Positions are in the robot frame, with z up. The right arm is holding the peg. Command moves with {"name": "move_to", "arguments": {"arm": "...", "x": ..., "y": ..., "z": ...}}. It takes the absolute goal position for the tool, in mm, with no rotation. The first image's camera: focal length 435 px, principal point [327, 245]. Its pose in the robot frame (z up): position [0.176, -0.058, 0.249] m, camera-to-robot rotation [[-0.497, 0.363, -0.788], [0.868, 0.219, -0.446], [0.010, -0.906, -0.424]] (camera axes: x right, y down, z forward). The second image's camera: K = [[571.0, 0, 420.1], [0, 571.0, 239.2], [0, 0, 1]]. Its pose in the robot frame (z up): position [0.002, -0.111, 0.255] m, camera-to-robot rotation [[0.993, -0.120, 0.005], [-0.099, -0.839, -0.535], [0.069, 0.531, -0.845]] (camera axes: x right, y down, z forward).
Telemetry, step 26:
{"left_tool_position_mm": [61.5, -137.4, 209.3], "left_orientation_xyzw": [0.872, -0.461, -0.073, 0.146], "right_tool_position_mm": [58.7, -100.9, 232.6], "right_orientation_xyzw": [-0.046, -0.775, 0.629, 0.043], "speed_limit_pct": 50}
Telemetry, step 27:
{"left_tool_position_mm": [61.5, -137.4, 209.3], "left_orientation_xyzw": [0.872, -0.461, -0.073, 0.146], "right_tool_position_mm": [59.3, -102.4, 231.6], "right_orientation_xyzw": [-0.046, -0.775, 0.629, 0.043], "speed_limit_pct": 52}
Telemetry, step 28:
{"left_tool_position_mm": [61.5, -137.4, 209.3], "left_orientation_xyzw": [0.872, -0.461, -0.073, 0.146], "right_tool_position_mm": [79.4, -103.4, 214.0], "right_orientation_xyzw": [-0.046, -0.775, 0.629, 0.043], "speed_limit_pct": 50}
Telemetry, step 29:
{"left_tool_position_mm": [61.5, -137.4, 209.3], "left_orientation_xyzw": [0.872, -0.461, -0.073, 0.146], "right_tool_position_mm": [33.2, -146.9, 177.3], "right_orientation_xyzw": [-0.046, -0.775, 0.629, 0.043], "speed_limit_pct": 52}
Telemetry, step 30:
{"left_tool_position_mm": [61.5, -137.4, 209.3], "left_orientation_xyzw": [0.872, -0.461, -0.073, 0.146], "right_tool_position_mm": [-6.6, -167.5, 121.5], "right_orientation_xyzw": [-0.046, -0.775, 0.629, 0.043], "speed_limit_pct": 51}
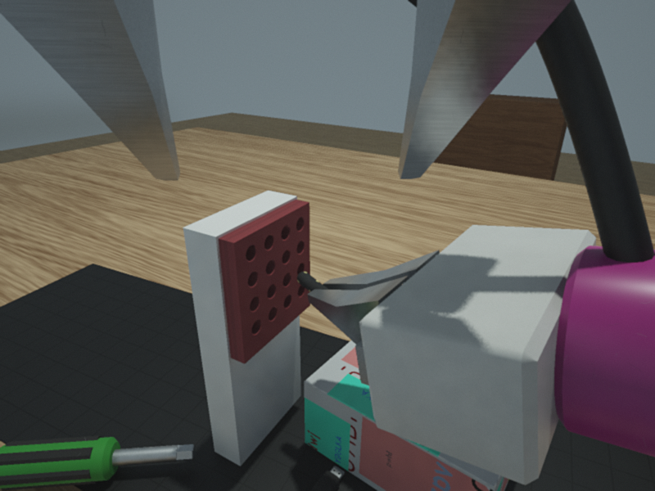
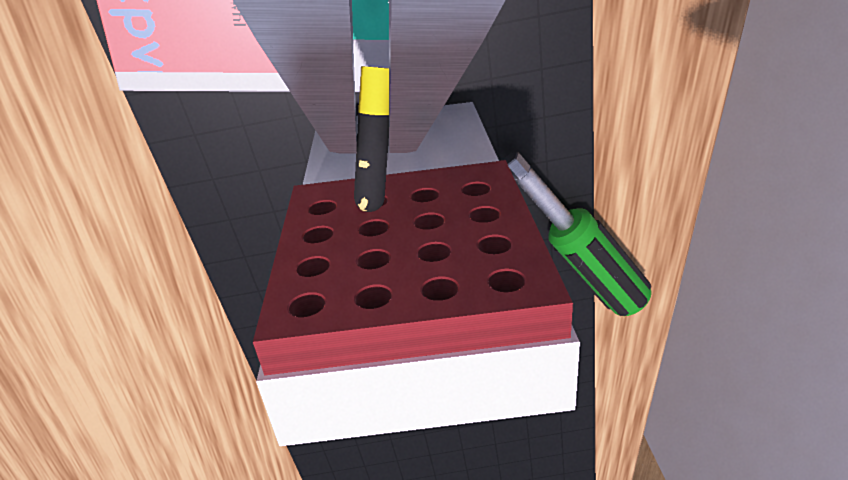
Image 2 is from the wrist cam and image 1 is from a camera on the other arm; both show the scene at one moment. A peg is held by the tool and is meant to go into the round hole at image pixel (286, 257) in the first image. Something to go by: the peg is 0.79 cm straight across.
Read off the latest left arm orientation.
[0.872, -0.461, -0.073, 0.146]
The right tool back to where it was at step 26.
{"name": "move_to", "arguments": {"arm": "right", "x": 58.7, "y": -100.9, "z": 232.6}}
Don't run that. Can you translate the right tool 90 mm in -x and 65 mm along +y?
{"name": "move_to", "arguments": {"arm": "right", "x": -96.6, "y": -102.5, "z": 121.5}}
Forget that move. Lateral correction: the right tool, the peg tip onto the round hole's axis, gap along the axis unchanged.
{"name": "move_to", "arguments": {"arm": "right", "x": -6.5, "y": -167.5, "z": 130.9}}
